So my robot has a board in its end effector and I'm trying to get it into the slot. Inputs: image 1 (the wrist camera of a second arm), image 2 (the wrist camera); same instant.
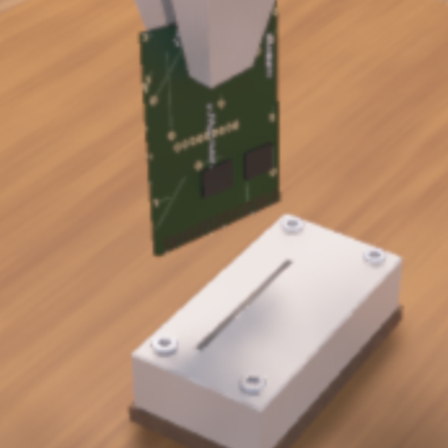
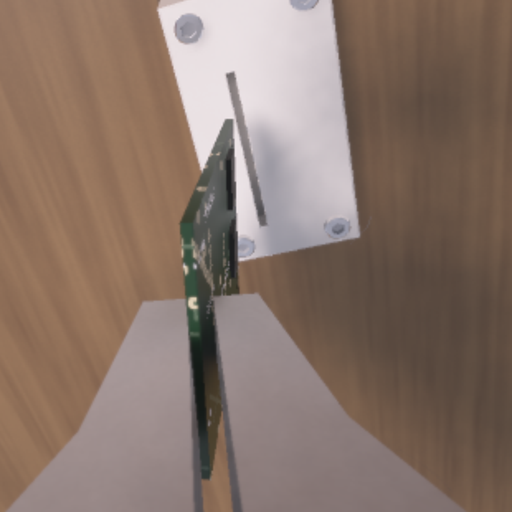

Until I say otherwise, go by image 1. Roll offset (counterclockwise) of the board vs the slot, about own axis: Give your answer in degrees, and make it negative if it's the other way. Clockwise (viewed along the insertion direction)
-10
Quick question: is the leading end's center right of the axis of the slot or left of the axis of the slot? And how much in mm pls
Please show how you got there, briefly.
Leading end at (219, 228), slot at (246, 302)
Gap along the axis ≈ 21.6 mm
Pushed straight in, it lands at (220, 299)
Its miss has a component of 25.9 px left
Scale that way ≈ 4.11 px/mm
Offset = 25.9 / 4.11 = 6.3 mm
Answer: 6.3 mm left
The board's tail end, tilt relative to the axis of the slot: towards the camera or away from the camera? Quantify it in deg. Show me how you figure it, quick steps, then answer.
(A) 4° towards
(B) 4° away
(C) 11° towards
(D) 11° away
If it were straight, the board would be seen about 54° from end-on
It's seen about 65° from end-on
Its tail end leans 65 - 54 = 11° away from the camera, so its leading end points towards the camera
Answer: D
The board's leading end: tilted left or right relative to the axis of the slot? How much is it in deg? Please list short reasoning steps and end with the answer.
Leading end at (219, 228)
30 mm back along its center line: (214, 105)
If it were straight, that would be at (218, 116)
The difference has a component of 4.0 px left
At about 4.54 px/mm, that's 4.0 / 4.54 = 0.9 mm
Its tail end leans asin(0.9 / 30) = 2° that way, so its leading end points right
Answer: 2° right
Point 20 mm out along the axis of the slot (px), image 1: (246, 236)
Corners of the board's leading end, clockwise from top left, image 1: (153, 255), (275, 200), (279, 202), (158, 258)
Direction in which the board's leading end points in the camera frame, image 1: [-0.02, 0.87, 0.49]
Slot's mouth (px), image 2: (248, 155)
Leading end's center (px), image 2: (232, 213)
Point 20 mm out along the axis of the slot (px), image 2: (256, 193)
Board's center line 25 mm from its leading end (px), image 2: (219, 270)
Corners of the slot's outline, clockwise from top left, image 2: (225, 74), (234, 71), (267, 225), (260, 227)
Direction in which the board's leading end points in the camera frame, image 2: [0.23, -0.42, 0.88]
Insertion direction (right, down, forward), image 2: [0.07, -0.52, 0.85]
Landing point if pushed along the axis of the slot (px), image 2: (227, 170)
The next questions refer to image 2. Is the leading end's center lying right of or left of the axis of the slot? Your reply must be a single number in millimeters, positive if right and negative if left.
-5.7
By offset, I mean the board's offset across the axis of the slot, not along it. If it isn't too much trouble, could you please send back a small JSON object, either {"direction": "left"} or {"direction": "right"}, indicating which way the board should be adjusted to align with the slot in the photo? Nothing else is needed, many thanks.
{"direction": "right"}
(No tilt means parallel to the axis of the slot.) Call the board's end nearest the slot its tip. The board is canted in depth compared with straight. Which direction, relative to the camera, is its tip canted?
Away from the camera
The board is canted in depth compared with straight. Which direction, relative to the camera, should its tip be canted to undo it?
Toward the camera
